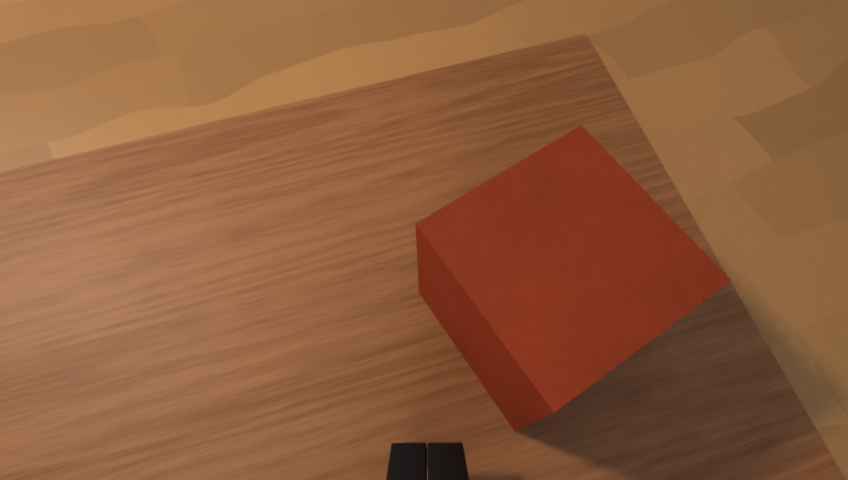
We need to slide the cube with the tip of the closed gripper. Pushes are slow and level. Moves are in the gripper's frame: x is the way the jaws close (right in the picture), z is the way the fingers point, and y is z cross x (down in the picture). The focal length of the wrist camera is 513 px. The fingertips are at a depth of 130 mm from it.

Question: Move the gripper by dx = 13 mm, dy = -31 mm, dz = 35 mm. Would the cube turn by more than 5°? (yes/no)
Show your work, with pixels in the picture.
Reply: The push goes from [427, 471] to [470, 296].
In the picture, it goes mostly up.
The center of mass is at [545, 287]. Projected to the push's height, it's at [535, 303].
The push's line passes left of the center of mass.
Pushing up, left of the center of mass, turns it clockwise.
Answer: yes
